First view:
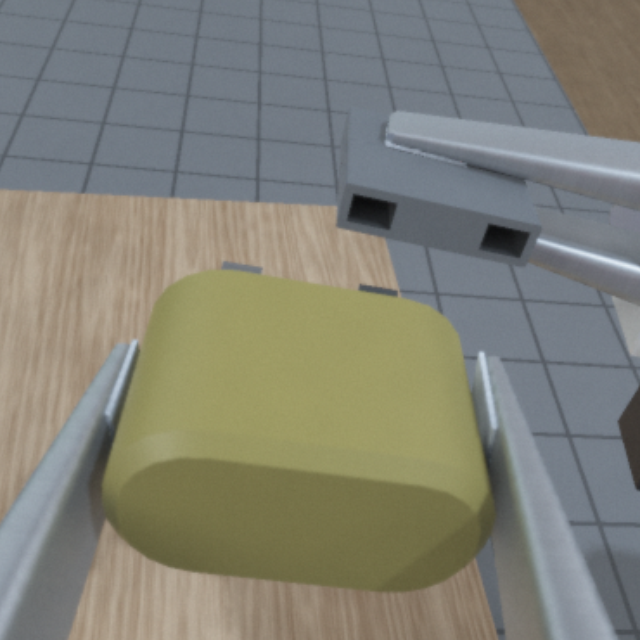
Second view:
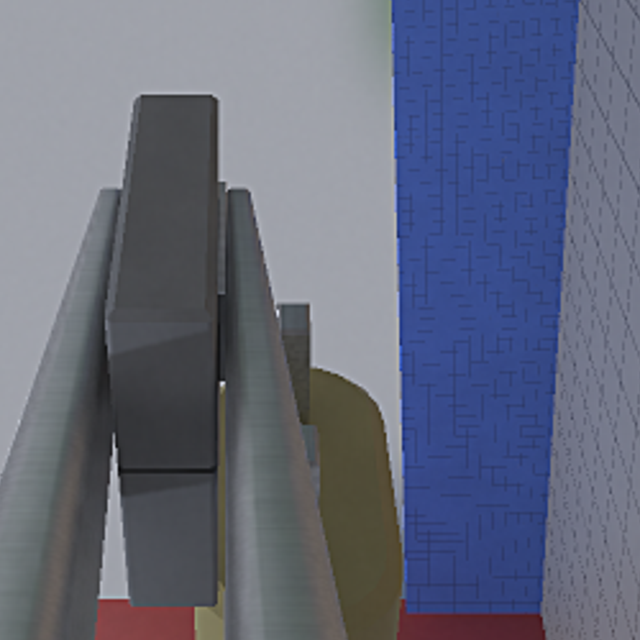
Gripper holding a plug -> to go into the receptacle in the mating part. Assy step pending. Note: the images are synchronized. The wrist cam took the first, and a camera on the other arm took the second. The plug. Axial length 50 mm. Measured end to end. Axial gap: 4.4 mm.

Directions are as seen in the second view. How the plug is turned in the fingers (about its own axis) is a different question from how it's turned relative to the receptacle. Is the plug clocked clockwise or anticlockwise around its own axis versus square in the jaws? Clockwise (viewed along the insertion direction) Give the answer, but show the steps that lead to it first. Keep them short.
Across its tip, its midline runs from (279, 374) to (314, 374)
Square in the fingers, that would run from (279, 372) to (314, 376)
So it's rolled about 10° clockwise
Answer: clockwise

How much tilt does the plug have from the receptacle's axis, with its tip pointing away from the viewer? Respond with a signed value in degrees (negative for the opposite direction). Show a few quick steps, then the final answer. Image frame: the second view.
Tip at (296, 374)
10 mm back along its center line: (295, 439)
If it were straight, that would be at (293, 436)
The difference has a component of 2.5 px toward the viewer
At about 6.13 px/mm, that's 2.5 / 6.13 = 0.4 mm
Its back end leans asin(0.4 / 10) = 2° that way, so its tip points away from the viewer
Answer: +2

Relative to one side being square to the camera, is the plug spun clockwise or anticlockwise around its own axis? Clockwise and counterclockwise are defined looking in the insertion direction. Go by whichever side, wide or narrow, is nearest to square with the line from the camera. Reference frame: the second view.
clockwise

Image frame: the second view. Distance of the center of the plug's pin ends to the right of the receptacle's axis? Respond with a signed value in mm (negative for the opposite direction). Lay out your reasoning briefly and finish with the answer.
Tip at (296, 374), receptacle at (179, 469)
Gap along the axis ≈ 4.4 mm
Pushed straight in, it lands at (298, 345)
Its miss has a component of 116.8 px to the right
Scale that way ≈ 9.53 px/mm
Offset = 116.8 / 9.53 = 12.3 mm
Answer: +12.3

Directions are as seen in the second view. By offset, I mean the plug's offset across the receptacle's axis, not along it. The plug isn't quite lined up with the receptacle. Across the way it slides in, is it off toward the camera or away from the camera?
away

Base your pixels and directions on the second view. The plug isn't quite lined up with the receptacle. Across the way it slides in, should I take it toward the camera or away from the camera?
toward
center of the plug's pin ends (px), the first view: (309, 284)
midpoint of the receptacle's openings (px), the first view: (438, 226)
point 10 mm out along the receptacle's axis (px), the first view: (443, 259)
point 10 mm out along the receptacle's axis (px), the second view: (182, 535)
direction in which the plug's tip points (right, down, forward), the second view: [-0.02, -0.82, -0.57]
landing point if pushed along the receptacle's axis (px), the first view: (310, 270)

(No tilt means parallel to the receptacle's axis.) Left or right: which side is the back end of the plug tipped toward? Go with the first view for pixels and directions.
Right
